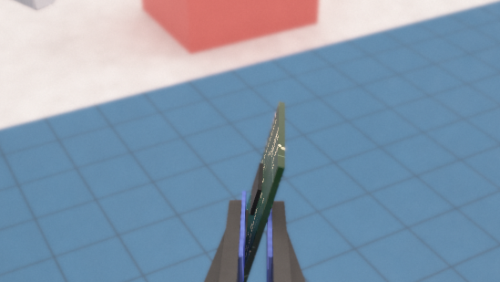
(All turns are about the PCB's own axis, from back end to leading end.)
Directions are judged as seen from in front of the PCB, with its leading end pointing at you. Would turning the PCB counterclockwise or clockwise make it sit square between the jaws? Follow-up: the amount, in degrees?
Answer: 15 degrees clockwise

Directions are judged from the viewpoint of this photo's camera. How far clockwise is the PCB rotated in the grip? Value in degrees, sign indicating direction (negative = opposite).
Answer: 15

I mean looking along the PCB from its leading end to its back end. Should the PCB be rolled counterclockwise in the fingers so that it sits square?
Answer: no

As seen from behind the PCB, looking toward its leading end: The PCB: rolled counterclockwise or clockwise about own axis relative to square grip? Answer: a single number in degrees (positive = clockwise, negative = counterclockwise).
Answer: 15
